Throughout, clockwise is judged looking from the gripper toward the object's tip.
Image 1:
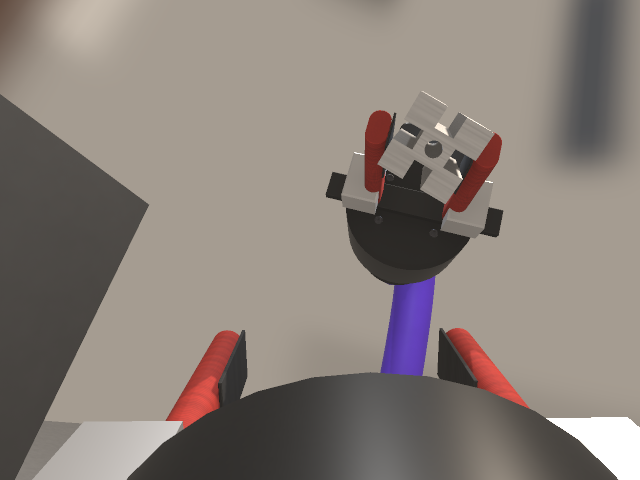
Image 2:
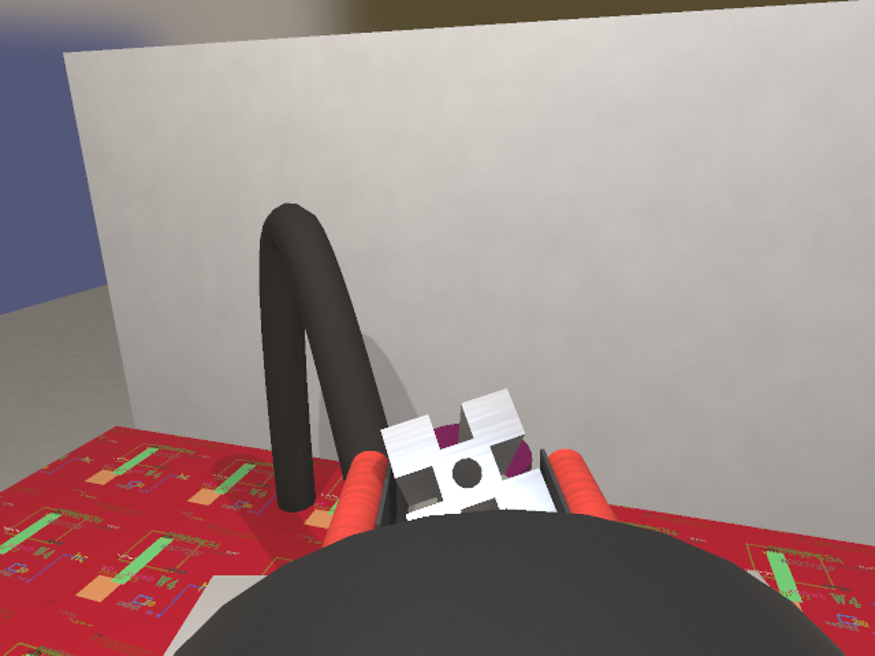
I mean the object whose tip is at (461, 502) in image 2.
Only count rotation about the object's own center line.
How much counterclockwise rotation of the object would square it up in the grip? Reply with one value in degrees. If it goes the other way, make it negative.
-18
